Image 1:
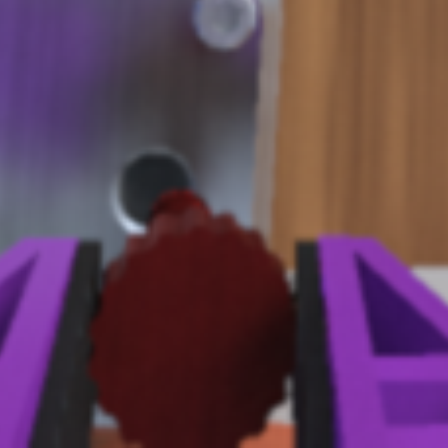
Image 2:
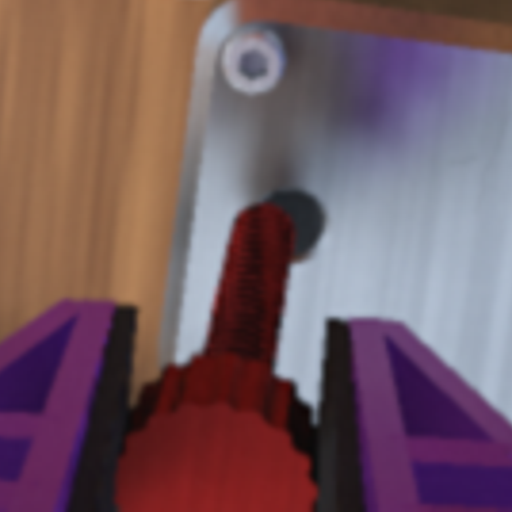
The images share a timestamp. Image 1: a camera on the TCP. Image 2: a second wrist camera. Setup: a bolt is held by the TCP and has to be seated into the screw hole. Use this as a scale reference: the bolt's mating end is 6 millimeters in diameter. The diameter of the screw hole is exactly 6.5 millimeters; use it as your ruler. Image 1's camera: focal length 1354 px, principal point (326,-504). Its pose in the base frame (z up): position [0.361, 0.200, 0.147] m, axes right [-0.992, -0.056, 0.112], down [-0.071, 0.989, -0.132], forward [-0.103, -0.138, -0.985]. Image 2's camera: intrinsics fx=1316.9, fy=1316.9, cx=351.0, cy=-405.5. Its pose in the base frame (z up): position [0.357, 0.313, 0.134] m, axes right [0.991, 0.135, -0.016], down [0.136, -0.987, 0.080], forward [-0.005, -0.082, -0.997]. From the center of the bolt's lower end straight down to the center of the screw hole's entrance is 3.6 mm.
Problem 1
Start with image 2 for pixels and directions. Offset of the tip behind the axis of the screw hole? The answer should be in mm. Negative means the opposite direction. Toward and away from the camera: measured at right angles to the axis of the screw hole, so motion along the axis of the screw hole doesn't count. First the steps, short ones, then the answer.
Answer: Image 2: tip at (263,230), screw hole at (289,225)
Image 1: tip at (179,225), screw hole at (154,192)
Let g be the gap along the axis, d the offset away from image 2's camera, and s the offset to the right in image 2
s ≈ -2.3 mm
In image 2 it looks 0.6 mm out along the axis: 0.51 g + 0.86 d + 0.01 s = 0.6
In image 1 it looks 2.6 mm out along the axis: 0.33 g - 0.94 d - 0.03 s = 2.6
Solving: g = 3.6 mm, d = -1.4 mm
Final answer: -1.4

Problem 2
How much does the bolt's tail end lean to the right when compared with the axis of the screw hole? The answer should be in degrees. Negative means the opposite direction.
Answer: -2

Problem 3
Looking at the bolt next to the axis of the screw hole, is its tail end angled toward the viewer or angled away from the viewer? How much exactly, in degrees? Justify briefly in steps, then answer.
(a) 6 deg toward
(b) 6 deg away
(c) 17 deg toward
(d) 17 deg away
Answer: If it were straight, the bolt would be seen about 31° from end-on
It's seen about 37° from end-on
Its tail end leans 37 - 31 = 6° away from the viewer, so its tip points toward the viewer
Final answer: b
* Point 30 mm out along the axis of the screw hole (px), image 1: (148,357)
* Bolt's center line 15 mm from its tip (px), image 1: (187,281)
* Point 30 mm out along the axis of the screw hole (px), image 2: (262,465)
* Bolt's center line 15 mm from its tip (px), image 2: (240,354)
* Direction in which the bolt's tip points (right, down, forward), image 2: [0.06, -0.18, 0.98]
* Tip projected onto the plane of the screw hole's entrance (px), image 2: (266,208)
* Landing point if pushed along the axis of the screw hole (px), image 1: (179,209)

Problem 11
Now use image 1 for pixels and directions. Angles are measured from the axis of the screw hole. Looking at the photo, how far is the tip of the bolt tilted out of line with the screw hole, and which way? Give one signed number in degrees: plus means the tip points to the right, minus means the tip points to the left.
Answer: -2°

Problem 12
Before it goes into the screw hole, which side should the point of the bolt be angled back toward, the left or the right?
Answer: It should be angled back toward the right.

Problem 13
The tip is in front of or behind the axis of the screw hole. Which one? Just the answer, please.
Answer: Behind

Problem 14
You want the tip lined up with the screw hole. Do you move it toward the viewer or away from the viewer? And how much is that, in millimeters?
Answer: 1.5 mm toward
